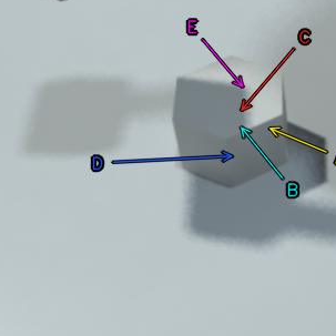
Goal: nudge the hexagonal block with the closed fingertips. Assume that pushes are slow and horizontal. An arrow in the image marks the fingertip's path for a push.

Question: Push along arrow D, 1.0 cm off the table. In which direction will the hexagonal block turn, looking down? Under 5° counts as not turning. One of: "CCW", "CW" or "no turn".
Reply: CCW
